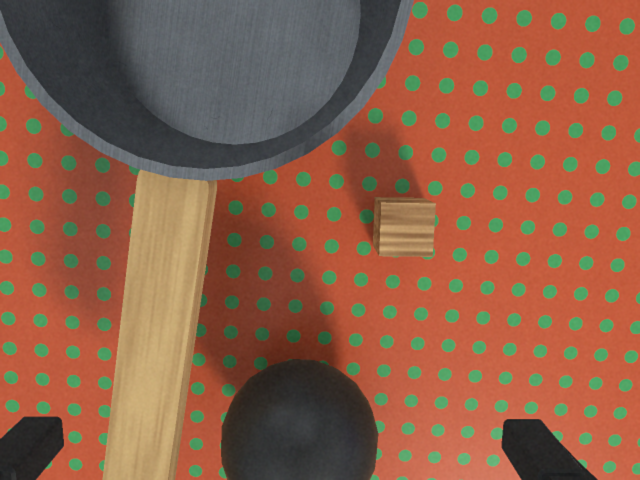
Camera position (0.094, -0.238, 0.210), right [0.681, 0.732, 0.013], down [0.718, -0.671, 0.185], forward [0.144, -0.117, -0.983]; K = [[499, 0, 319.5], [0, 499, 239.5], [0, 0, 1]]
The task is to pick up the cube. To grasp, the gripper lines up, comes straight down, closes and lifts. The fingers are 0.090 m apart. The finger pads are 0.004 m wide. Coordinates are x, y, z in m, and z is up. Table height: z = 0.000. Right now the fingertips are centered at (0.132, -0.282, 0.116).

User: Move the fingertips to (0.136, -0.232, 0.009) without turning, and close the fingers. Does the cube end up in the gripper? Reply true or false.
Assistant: true

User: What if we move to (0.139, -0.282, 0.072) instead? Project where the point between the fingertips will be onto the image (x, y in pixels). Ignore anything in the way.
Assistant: (308, 362)

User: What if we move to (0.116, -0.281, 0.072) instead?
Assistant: (255, 308)

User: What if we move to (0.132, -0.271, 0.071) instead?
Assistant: (319, 322)

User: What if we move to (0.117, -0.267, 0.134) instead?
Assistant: (279, 378)

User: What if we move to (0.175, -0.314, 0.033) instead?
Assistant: (313, 436)
